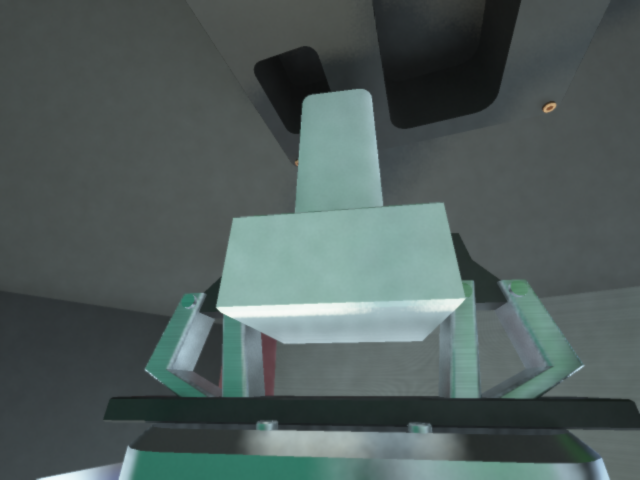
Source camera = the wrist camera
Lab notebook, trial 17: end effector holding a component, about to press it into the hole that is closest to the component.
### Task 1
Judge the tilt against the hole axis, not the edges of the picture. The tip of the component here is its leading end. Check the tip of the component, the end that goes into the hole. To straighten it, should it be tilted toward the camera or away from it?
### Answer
Toward the camera
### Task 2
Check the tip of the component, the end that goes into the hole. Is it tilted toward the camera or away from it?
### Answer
Away from it
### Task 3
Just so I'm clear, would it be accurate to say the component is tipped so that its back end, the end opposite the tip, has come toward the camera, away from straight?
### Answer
Yes
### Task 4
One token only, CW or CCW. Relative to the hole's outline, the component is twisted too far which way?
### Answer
CW
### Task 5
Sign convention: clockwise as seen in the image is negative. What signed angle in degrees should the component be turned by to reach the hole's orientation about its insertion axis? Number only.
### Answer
10
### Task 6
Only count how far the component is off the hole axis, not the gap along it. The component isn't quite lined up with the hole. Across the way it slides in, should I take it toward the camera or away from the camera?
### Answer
toward
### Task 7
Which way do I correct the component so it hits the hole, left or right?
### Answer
left
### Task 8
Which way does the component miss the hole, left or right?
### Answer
right
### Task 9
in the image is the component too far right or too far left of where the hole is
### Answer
too far right
